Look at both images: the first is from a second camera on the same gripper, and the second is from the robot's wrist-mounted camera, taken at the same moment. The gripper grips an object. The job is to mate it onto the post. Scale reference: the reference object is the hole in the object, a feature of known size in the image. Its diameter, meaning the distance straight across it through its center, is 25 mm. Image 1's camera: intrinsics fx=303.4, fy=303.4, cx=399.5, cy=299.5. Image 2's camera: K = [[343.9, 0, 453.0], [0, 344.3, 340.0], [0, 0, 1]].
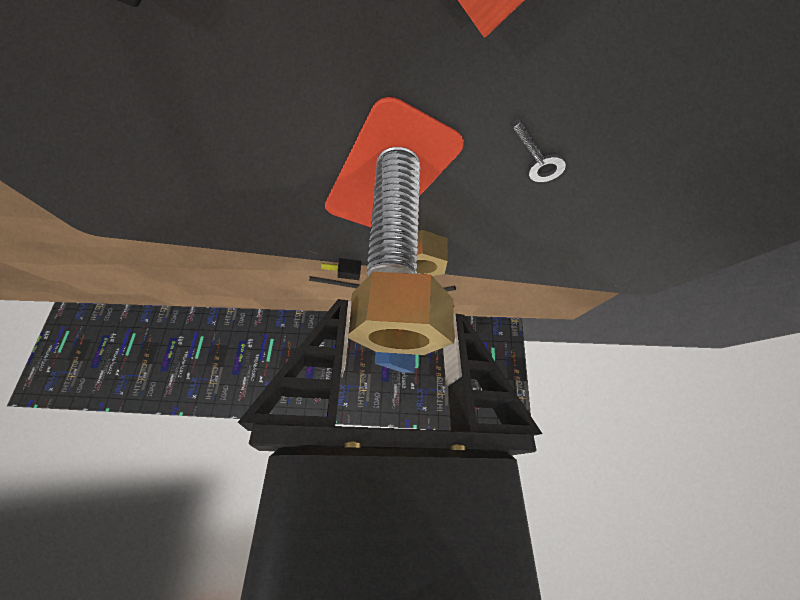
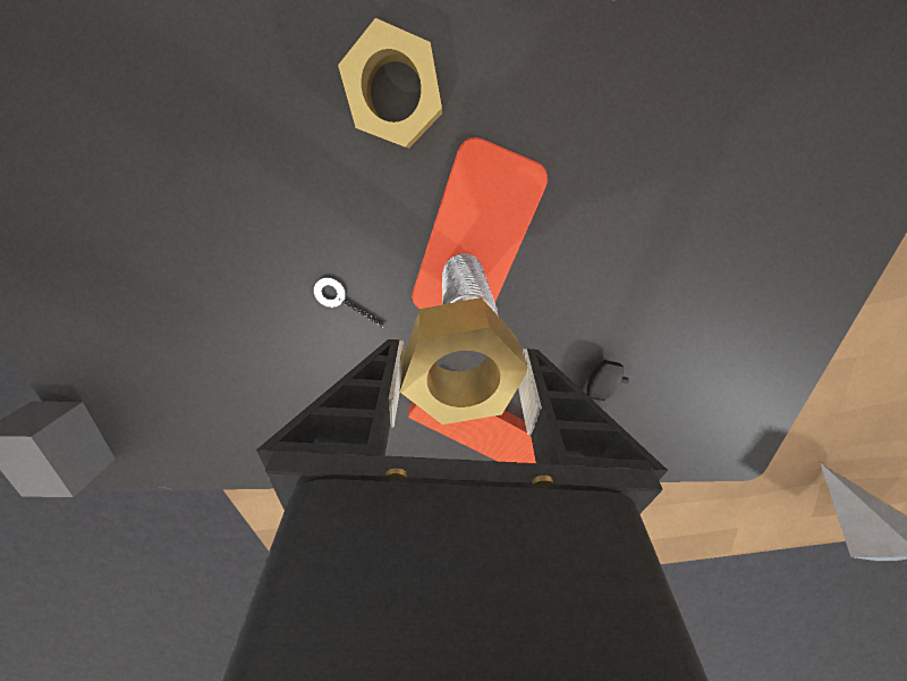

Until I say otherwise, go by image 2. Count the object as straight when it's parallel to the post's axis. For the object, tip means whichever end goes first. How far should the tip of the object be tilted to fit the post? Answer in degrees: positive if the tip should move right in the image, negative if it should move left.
+2°
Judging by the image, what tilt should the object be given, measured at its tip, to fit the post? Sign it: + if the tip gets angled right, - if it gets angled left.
2°
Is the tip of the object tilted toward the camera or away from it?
toward
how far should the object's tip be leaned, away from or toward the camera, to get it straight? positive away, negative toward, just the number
+6°
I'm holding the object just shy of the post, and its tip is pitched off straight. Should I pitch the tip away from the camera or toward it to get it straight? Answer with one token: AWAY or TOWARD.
AWAY
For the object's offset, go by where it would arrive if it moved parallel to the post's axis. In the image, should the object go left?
No
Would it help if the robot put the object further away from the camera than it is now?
No
